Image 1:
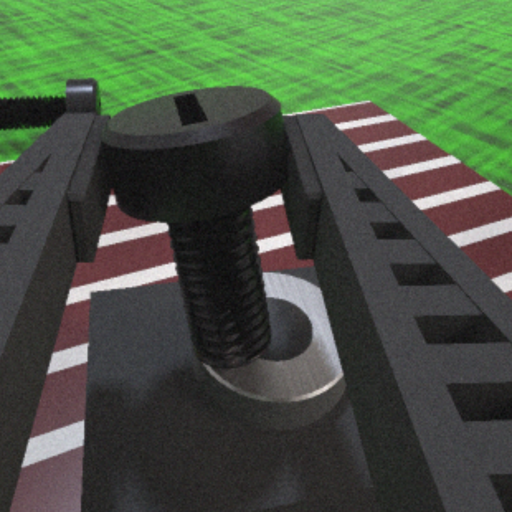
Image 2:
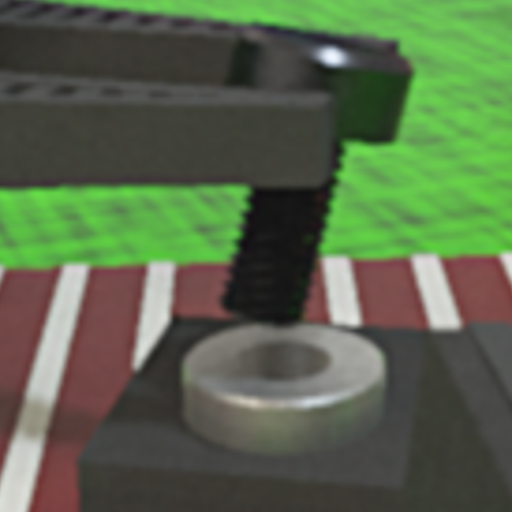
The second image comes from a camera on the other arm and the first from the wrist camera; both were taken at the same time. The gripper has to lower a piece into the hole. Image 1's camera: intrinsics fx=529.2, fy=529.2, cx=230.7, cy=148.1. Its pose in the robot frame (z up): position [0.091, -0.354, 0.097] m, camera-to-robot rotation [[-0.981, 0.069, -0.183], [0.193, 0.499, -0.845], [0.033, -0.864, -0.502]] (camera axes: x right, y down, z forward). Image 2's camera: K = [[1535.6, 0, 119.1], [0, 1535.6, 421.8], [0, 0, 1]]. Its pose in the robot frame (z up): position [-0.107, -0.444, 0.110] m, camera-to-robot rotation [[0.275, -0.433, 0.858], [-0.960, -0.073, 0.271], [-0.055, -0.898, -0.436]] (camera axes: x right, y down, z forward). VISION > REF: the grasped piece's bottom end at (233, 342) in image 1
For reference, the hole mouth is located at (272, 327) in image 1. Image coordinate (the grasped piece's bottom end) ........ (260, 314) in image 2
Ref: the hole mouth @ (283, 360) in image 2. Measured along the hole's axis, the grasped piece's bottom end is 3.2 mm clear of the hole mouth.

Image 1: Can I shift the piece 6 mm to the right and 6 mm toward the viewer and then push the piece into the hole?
No. That move goes the wrong way. Tilt the piece's upper end 12 deg to the right and 10 deg toward the viewer, pivoting on its leading end. Move the piece 6 mm to the right and 6 mm away from the viewer. Then push it straight in.
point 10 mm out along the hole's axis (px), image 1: (277, 280)
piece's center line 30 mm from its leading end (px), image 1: (197, 151)
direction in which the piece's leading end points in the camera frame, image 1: [0.15, 0.93, 0.32]
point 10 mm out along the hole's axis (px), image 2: (282, 287)
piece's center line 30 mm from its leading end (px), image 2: (316, 88)
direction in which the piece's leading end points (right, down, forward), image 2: [-0.20, 0.91, 0.35]
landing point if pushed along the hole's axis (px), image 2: (261, 336)
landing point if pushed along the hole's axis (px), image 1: (232, 356)
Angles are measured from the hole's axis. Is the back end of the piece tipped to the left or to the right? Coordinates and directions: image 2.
right
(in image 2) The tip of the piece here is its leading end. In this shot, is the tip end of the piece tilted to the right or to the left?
It's tilted to the left.
